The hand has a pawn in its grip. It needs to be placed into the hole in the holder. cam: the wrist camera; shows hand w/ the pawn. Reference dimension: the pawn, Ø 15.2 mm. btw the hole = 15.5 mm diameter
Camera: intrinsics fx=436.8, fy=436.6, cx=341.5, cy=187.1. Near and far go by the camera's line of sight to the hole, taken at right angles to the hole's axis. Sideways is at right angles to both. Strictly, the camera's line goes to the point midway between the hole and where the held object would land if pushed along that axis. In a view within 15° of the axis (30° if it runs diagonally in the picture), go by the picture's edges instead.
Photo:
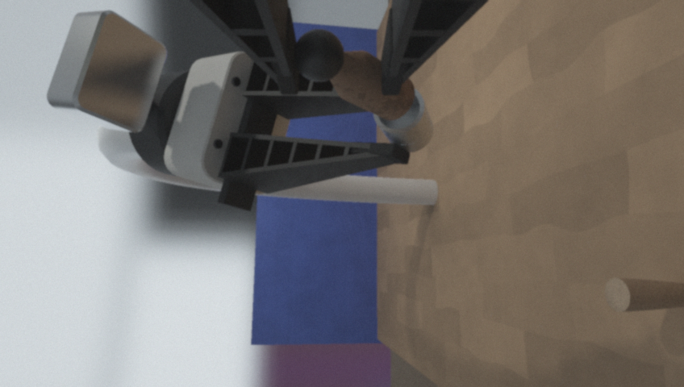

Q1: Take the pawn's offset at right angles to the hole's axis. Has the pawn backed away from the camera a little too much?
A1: No

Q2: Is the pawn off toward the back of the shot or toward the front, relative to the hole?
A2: Toward the front

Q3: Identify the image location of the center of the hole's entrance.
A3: (398, 108)

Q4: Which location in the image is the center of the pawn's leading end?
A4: (395, 98)

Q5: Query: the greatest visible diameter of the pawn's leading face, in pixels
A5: 44

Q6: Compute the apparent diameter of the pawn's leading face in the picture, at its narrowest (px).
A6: 33

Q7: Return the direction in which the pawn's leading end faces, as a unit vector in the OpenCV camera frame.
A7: [0.65, 0.16, 0.74]

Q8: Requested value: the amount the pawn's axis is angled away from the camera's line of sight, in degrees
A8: 40

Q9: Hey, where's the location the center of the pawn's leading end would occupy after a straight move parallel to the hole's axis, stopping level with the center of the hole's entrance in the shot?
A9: (403, 113)
